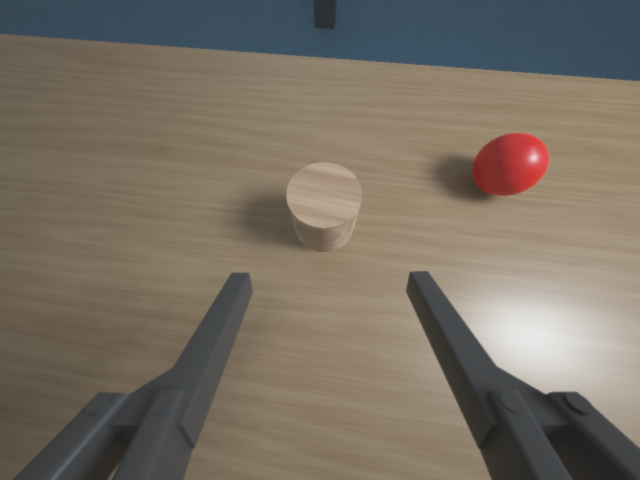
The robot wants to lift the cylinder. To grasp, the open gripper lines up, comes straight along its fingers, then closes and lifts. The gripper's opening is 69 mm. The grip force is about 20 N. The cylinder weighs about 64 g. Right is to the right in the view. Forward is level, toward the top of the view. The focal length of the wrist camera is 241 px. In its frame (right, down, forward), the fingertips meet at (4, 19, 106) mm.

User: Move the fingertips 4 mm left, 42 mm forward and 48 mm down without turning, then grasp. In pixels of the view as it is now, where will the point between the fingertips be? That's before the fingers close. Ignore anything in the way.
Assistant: (320, 235)

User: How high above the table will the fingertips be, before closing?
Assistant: 39 mm

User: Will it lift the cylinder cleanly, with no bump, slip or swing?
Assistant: No.

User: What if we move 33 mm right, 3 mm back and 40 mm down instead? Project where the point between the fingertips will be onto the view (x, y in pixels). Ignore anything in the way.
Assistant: (383, 299)

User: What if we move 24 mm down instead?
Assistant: (328, 291)

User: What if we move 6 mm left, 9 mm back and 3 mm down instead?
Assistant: (315, 303)
